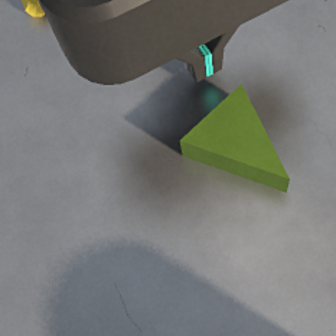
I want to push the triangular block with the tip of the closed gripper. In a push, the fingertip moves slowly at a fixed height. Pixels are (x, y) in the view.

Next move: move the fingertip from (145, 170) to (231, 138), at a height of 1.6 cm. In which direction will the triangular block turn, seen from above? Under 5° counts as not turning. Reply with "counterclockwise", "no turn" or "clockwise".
clockwise
